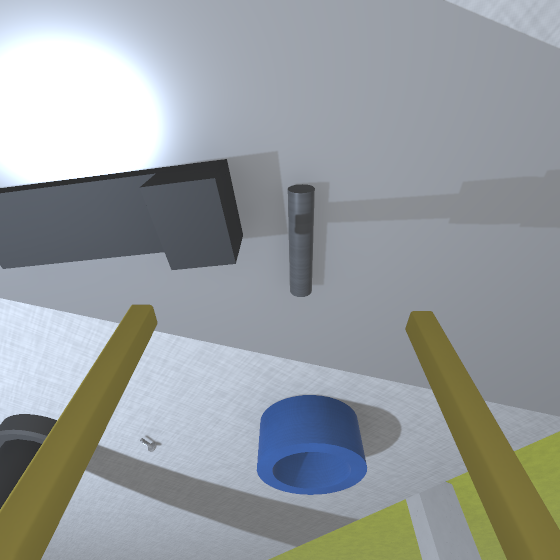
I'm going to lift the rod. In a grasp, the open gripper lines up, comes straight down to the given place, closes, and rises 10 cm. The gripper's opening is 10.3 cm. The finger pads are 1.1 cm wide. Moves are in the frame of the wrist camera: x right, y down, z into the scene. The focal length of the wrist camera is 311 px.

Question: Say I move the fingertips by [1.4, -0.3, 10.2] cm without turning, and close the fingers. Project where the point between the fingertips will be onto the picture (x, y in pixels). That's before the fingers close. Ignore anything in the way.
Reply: [299, 295]

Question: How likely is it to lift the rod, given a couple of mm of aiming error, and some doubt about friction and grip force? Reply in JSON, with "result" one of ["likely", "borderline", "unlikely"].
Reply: {"result": "borderline"}

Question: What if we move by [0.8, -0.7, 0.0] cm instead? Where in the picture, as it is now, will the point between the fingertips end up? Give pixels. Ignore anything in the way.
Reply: [299, 299]

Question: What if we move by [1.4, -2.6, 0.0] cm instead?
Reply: [314, 252]

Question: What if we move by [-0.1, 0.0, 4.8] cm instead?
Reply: [278, 306]

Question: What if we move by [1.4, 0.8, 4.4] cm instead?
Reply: [307, 322]
